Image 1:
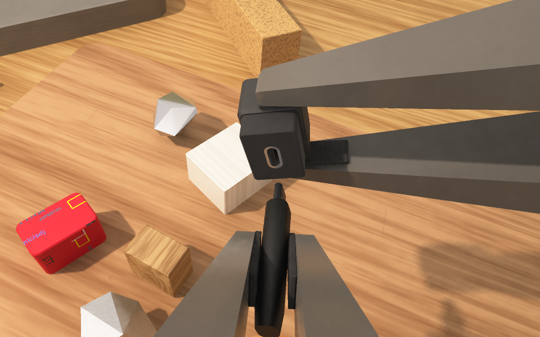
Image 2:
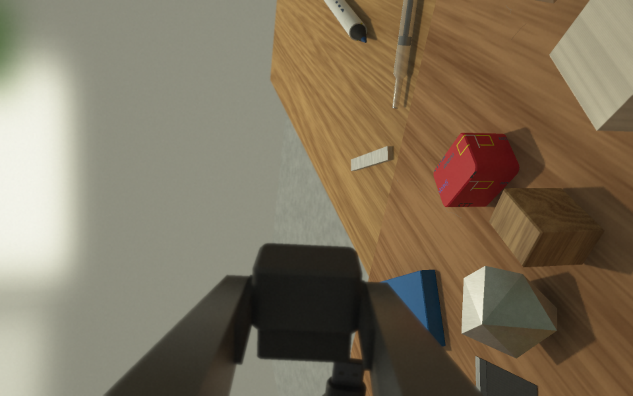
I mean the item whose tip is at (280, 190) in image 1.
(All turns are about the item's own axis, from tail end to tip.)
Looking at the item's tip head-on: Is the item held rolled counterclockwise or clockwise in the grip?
clockwise
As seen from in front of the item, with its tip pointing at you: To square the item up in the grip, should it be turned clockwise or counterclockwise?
counterclockwise
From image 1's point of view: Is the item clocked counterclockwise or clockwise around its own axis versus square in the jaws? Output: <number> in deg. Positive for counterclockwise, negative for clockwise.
14
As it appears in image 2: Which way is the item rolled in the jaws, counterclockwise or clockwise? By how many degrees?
clockwise, 14 degrees
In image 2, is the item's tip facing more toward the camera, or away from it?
toward
